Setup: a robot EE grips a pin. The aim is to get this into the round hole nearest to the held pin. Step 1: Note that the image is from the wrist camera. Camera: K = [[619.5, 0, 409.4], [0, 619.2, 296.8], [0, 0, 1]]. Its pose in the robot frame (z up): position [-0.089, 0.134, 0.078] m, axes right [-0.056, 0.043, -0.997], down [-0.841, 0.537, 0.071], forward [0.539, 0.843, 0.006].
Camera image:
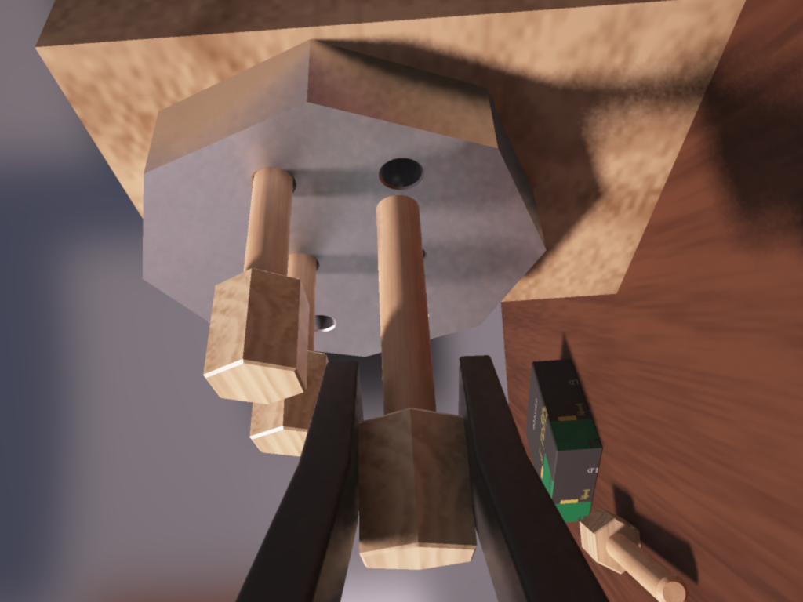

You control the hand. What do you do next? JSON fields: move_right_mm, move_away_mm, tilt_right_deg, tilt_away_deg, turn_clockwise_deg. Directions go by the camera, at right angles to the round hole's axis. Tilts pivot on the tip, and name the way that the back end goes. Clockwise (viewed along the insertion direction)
{"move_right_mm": 1.3, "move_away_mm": 6.4, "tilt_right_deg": 0, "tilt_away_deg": 0, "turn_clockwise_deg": 0}
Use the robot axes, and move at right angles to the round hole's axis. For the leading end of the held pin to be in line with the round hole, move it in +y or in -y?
+y
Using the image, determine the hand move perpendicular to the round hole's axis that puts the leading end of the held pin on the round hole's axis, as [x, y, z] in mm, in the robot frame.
[0.0, 6.4, -1.2]
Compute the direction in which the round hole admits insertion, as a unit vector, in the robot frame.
[1.00, 0.00, 0.00]
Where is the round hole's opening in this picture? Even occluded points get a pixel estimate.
[401, 174]
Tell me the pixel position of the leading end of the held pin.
[397, 205]
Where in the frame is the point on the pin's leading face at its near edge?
[396, 194]
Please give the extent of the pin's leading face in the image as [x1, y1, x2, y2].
[382, 194, 412, 215]
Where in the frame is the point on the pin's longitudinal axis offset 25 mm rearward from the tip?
[403, 303]
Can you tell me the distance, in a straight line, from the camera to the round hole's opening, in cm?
15.0 cm
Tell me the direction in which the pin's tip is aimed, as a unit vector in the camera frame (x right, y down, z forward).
[-0.06, -0.84, 0.54]
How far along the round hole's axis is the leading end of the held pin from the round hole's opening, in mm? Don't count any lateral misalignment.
15 mm
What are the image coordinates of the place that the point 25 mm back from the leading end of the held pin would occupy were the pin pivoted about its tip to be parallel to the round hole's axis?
[403, 303]
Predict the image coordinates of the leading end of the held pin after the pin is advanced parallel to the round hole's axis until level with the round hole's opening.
[394, 154]
